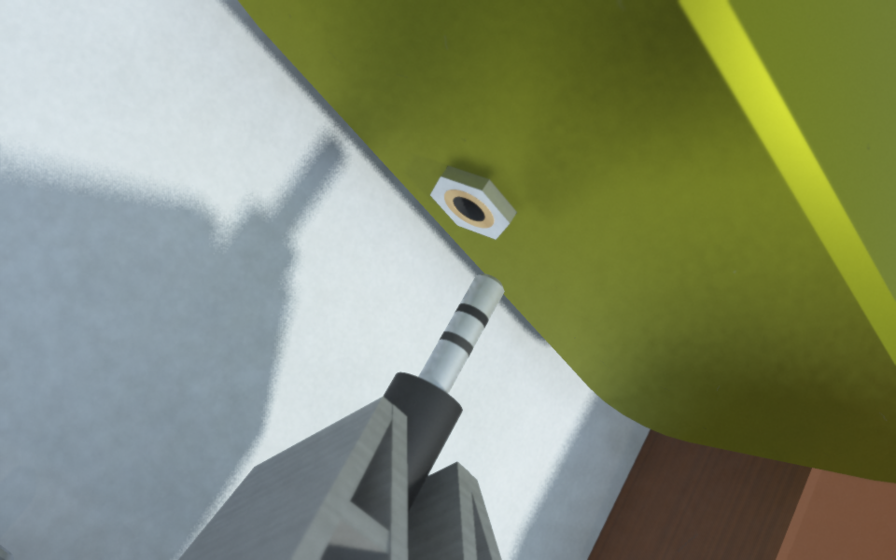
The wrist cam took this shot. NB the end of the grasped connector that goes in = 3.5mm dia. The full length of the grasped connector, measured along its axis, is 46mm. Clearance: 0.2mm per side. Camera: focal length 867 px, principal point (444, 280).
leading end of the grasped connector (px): (491, 280)
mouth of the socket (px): (469, 208)
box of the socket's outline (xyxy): [452, 196, 485, 221]
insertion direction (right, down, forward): [0.51, -0.78, 0.37]
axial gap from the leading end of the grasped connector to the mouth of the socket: 4.6 mm
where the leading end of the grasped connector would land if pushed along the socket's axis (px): (512, 247)
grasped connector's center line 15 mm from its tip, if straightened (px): (418, 397)
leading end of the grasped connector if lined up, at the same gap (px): (446, 242)

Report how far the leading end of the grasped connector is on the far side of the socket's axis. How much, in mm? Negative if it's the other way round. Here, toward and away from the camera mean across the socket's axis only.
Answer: 2.1

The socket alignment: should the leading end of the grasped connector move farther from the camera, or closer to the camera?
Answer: closer

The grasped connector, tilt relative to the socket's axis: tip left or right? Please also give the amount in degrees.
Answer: left, 3°

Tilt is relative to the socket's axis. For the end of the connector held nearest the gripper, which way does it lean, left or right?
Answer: right
